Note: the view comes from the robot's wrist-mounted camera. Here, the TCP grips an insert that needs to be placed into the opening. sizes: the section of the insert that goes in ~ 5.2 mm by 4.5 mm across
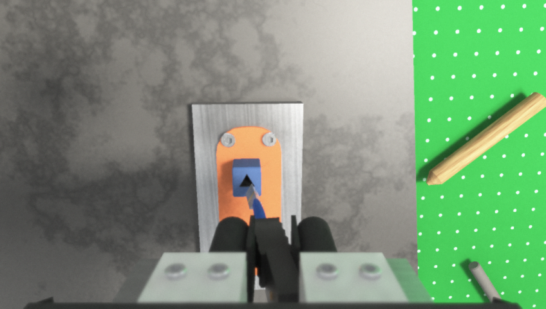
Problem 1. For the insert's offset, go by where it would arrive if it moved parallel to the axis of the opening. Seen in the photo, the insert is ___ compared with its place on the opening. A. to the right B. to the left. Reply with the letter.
A
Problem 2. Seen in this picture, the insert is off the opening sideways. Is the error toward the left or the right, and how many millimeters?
Toward the right, 1.8 mm
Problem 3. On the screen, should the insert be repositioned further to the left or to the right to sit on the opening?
It should be repositioned further to the left.
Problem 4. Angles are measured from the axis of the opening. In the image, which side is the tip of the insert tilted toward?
Left
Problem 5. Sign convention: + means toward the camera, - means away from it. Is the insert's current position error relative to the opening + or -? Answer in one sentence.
The error is -.
